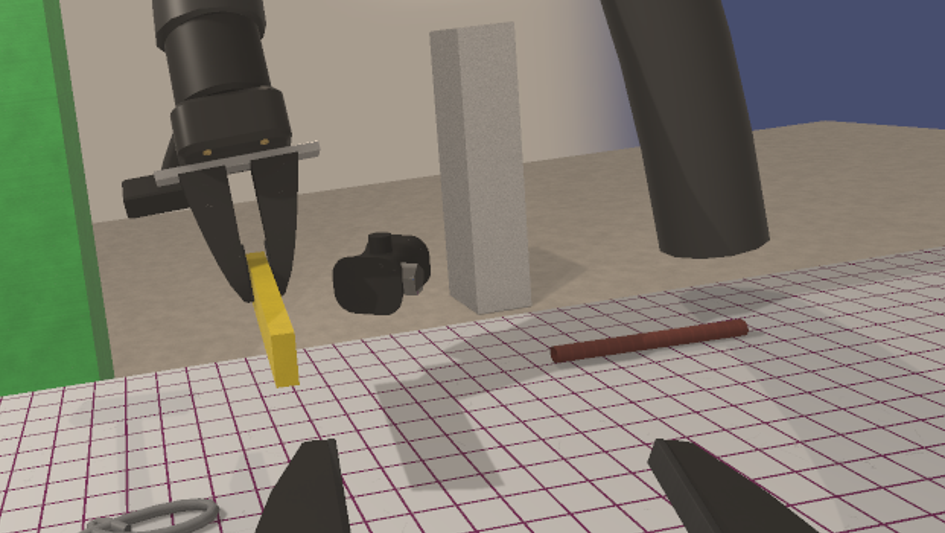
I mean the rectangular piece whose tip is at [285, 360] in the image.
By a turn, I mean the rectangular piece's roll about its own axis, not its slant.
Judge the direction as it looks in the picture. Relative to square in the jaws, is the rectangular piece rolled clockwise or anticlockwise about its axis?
clockwise
